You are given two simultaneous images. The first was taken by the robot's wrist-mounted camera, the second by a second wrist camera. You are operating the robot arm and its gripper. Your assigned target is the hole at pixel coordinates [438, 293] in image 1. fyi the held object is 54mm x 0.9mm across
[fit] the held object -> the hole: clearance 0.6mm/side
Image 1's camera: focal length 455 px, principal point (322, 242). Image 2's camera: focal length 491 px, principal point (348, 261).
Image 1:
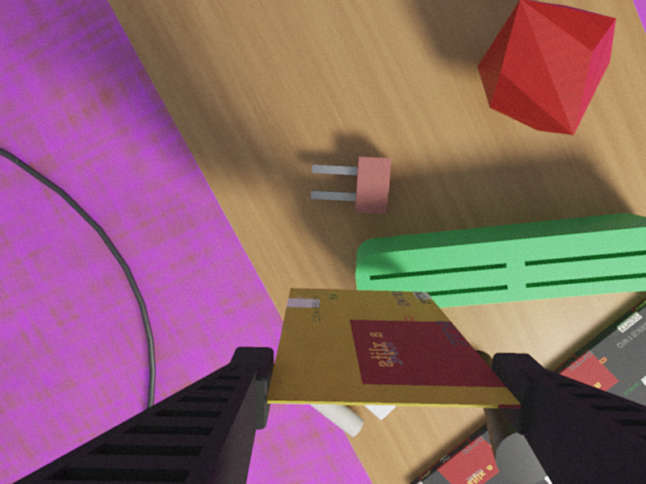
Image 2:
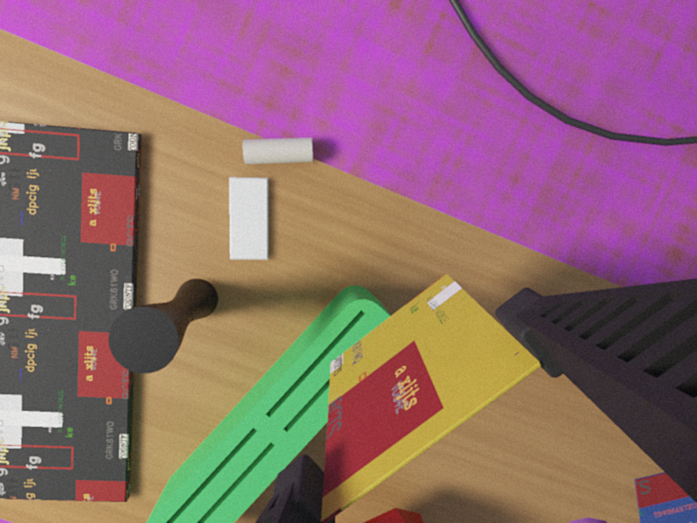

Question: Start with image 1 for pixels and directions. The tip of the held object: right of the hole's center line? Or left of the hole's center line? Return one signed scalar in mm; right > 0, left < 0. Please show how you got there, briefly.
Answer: Tip at (358, 290), hole at (438, 293)
Gap along the axis ≈ 9.2 mm
Pushed straight in, it lands at (358, 284)
Its miss has a component of 74.8 px left
Scale that way ≈ 2.43 px/mm
Offset = 74.8 / 2.43 = 30.8 mm
Answer: -30.8
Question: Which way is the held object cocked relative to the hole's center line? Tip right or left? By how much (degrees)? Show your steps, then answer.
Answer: Tip at (358, 290)
50 mm back along its center line: (373, 339)
If it were straight, that would be at (357, 340)
The difference has a component of 16.0 px right
At about 3.44 px/mm, that's 16.0 / 3.44 = 4.7 mm
Its back end leans asin(4.7 / 50) = 5° that way, so its tip points left
Answer: Left, 5 deg
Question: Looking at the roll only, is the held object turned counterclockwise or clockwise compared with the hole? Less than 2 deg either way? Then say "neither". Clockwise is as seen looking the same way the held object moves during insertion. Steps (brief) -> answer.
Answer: Across its tip, its midline runs from (293, 289) to (422, 292)
Matched to the hole, that would run from (294, 298) to (422, 283)
So it's rolled about 8° clockwise
Answer: Clockwise
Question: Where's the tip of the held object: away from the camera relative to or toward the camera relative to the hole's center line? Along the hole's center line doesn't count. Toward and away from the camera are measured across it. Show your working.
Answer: Image 1: tip at (358, 290), hole at (438, 293)
Image 2: tip at (388, 319), hole at (315, 364)
Let g be the gap along the axis, d the offset away from image 1's camera, and s the offset to the right in image 1
s ≈ -30.8 mm
In image 1 it looks -15.3 mm out along the axis: 0.33 g + 0.92 d + 0.22 s = -15.3
In image 2 it looks -15.1 mm out along the axis: 0.31 g - 0.53 d + 0.79 s = -15.1
Solving: g = 8.6 mm, d = -12.4 mm
Answer: Toward
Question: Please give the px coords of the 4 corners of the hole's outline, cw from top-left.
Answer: (372, 296), (506, 284), (507, 289), (372, 301)
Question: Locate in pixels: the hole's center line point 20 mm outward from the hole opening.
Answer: (447, 309)
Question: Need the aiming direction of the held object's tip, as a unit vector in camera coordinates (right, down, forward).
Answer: [-0.01, -0.17, 0.98]
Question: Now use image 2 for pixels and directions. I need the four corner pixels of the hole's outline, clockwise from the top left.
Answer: (360, 310), (364, 313), (269, 417), (265, 413)
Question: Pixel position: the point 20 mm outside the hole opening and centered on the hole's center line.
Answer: (315, 382)
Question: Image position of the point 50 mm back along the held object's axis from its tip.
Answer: (405, 373)
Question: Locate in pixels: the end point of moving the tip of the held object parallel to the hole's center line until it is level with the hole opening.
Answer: (384, 314)
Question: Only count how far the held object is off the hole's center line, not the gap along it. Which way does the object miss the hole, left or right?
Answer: right
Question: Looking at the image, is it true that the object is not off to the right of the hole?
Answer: No
